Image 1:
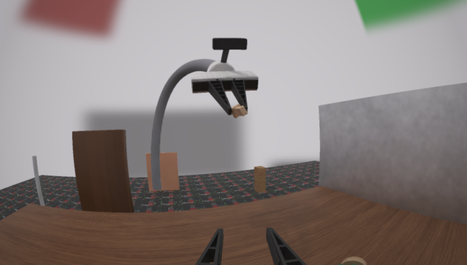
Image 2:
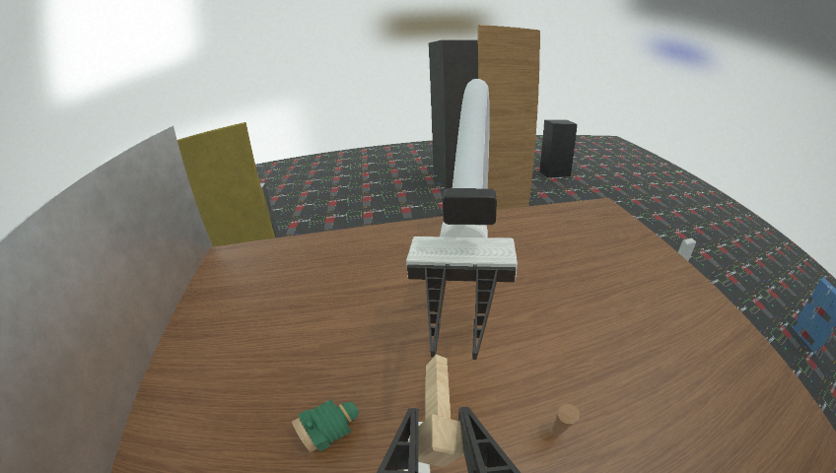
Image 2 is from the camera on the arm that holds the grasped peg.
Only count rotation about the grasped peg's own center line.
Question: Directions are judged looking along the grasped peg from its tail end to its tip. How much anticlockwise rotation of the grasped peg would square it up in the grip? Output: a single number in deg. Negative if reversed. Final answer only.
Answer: 29
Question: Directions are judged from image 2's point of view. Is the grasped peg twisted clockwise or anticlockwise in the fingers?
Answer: clockwise
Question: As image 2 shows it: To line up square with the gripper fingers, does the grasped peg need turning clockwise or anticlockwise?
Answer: anticlockwise
